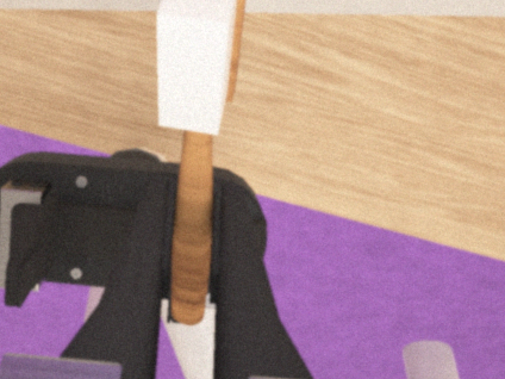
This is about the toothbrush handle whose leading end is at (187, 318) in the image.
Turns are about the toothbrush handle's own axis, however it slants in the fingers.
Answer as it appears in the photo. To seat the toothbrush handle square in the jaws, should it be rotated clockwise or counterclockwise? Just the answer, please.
Counterclockwise

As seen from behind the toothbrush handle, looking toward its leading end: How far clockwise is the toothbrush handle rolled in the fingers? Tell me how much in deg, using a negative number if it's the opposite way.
+8

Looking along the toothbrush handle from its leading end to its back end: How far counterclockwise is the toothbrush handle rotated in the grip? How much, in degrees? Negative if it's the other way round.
+8

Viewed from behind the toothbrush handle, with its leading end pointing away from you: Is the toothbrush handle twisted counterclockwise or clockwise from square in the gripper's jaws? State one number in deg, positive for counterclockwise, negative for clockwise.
-8
